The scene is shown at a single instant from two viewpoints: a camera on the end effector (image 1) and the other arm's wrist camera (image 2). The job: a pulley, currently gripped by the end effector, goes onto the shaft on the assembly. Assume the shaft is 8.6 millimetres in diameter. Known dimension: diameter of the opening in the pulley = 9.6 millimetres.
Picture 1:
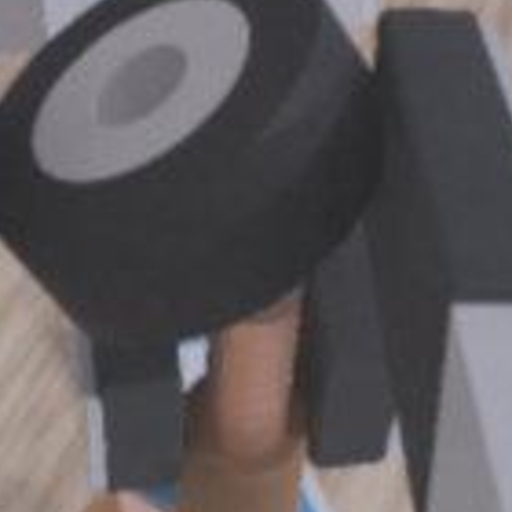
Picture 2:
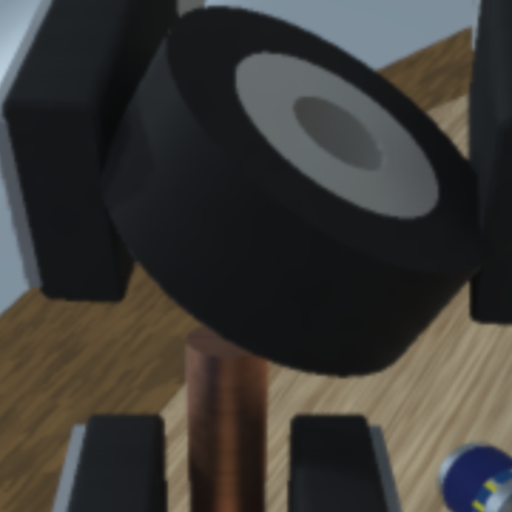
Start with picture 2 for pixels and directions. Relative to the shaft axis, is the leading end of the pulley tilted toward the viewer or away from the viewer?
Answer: Away
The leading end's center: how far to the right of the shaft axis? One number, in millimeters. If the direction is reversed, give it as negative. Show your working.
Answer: Leading end at [260, 246], shaft at [227, 338]
Gap along the axis ≈ 10.9 mm
Pushed straight on, it lands at [259, 350]
Its miss has a component of 31.5 px to the right
Scale that way ≈ 9.86 px/mm
Offset = 31.5 / 9.86 = 3.2 mm
=> +3.2
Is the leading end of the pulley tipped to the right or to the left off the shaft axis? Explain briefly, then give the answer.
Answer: Leading end at [260, 246]
10 mm back along its center line: [316, 166]
If it were straight, that would be at [262, 141]
The difference has a component of 53.9 px to the right
At about 11.05 px/mm, that's 53.9 / 11.05 = 4.9 mm
Its back end leans asin(4.9 / 10) = 29° that way, so its leading end points to the left
=> Left
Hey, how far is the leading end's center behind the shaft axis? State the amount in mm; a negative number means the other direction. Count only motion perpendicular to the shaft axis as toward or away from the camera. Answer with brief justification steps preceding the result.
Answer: Picture 2: leading end at [260, 246], shaft at [227, 338]
Picture 1: leading end at [219, 193], shaft at [254, 285]
Let g be the gap along the axis, d the offset away from picture 2's camera, and s the offset to the right in picture 2
s ≈ 3.2 mm
In picture 2 it looks 8.8 mm out along the axis: 0.91 g + 0.41 d - 0.01 s = 8.8
In picture 1 it looks 7.7 mm out along the axis: 0.55 g - 0.82 d - 0.18 s = 7.7
Solving: g = 10.9 mm, d = -2.8 mm
=> -2.8
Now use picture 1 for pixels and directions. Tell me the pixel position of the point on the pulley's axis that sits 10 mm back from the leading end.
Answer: [162, 116]
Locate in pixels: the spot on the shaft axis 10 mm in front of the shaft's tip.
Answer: [260, 222]
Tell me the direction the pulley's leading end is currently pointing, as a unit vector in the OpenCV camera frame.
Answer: [0.52, 0.72, 0.47]
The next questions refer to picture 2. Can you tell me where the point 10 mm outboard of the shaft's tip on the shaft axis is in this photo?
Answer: [227, 245]
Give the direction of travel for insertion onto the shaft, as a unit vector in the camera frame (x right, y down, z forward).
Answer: [0.00, 0.86, 0.50]
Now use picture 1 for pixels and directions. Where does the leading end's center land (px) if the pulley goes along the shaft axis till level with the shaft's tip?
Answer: [216, 263]
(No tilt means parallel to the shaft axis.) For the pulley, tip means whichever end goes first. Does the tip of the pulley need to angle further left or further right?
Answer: Further left
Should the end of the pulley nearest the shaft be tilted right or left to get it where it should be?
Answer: left
